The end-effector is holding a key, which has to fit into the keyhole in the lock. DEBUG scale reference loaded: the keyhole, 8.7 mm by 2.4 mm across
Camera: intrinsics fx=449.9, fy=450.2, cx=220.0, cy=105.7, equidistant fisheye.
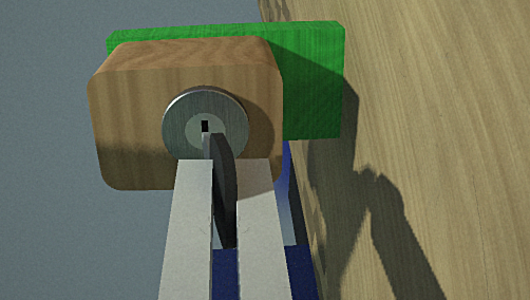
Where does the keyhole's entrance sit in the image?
(205, 131)
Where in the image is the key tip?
(204, 140)
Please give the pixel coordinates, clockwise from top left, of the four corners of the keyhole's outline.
(201, 120), (207, 120), (209, 142), (202, 142)
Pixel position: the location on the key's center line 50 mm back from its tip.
(230, 211)
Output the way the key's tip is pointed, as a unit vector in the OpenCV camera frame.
[-0.15, -0.25, 0.96]
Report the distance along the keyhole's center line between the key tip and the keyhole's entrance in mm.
7.2 mm
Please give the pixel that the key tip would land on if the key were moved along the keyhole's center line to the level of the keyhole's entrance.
(205, 131)
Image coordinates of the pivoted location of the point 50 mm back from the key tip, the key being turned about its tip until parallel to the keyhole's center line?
(197, 236)
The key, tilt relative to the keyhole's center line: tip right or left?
Left
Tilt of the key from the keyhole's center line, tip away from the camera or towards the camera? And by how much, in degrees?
Away, 9°
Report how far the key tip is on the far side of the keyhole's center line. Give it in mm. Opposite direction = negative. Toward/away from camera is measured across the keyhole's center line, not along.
-0.2
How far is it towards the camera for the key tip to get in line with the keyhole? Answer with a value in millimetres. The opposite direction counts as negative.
-0.2
